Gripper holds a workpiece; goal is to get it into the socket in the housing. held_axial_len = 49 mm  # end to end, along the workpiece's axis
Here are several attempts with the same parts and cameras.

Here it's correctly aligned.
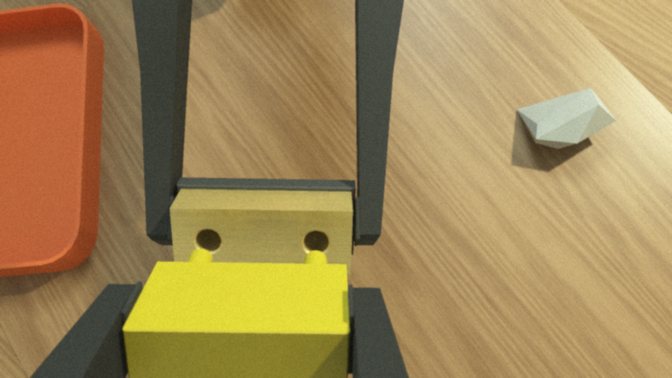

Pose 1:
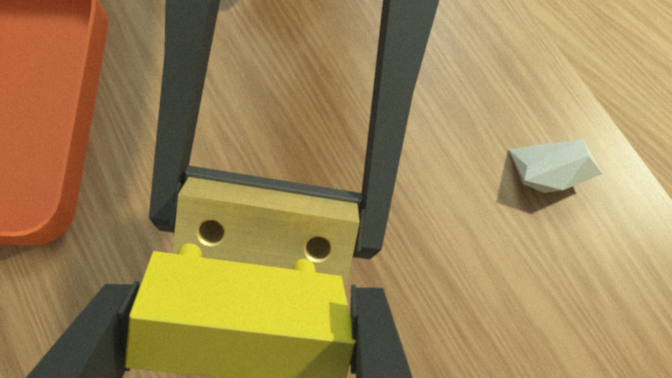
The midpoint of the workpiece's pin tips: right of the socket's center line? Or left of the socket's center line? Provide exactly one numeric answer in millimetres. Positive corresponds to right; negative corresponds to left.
-3.9
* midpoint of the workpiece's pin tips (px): [247, 260]
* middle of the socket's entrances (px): [264, 240]

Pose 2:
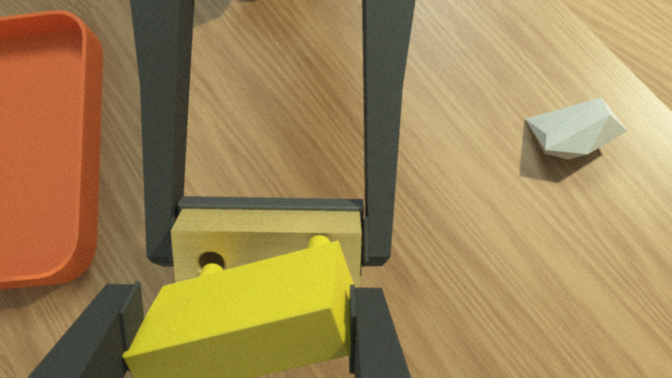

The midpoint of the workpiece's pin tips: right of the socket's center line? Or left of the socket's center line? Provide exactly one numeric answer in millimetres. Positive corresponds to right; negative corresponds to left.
-0.8
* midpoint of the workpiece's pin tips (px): [265, 259]
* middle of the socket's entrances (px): [267, 265]

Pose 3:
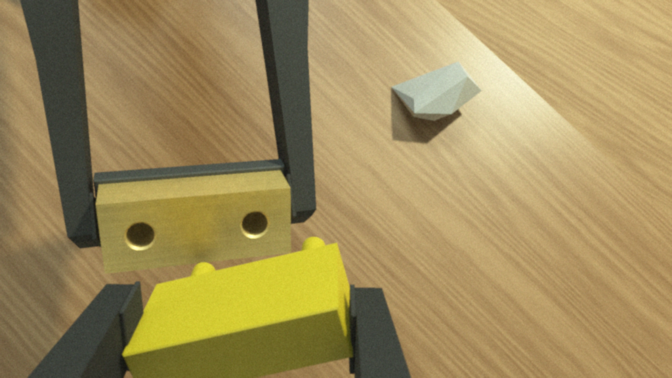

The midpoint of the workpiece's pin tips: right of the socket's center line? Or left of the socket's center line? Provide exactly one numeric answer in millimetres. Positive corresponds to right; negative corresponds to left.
+15.1
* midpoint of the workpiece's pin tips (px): [258, 259]
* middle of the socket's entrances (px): [199, 230]

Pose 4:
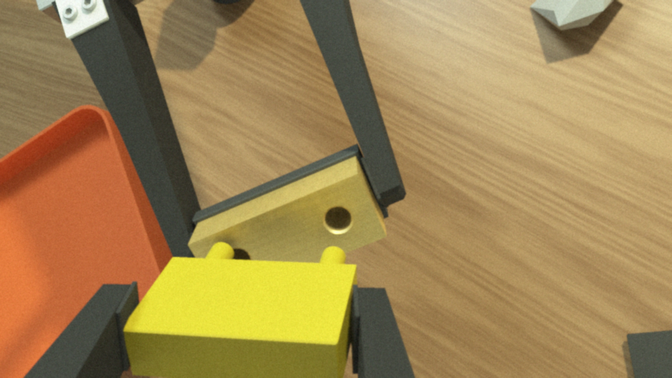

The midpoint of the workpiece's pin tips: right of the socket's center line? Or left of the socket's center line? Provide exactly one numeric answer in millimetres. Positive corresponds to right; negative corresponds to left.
-2.1
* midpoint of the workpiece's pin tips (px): [278, 253]
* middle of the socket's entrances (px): [287, 240]

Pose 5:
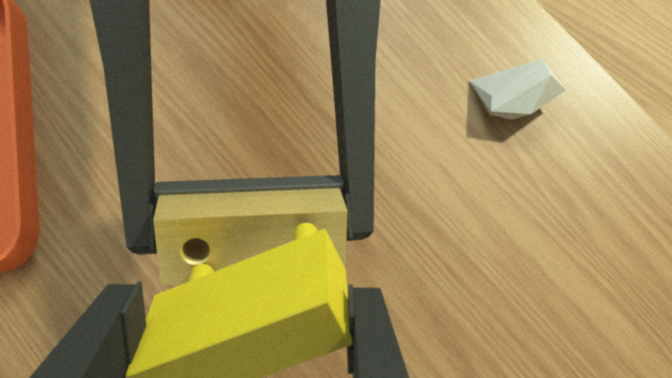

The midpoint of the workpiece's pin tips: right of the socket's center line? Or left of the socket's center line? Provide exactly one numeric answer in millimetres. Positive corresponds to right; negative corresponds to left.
0.0
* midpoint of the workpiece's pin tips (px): [253, 252]
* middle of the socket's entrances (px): [253, 248]

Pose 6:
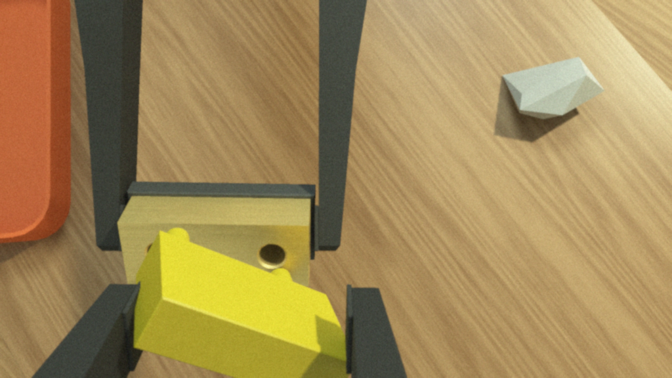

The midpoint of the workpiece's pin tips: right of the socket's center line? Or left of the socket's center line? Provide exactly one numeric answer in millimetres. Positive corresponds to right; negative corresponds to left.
+4.3
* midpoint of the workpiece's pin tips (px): [229, 258]
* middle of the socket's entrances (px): [215, 255]

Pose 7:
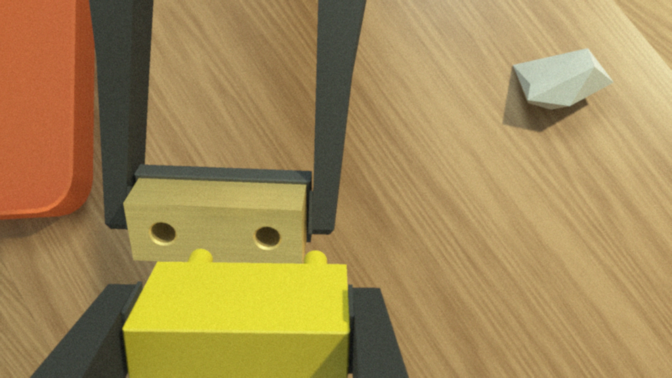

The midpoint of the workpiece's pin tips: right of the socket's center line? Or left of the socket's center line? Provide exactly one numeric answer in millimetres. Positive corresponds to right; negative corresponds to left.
+15.4
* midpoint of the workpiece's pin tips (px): [258, 259]
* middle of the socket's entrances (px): [214, 236]
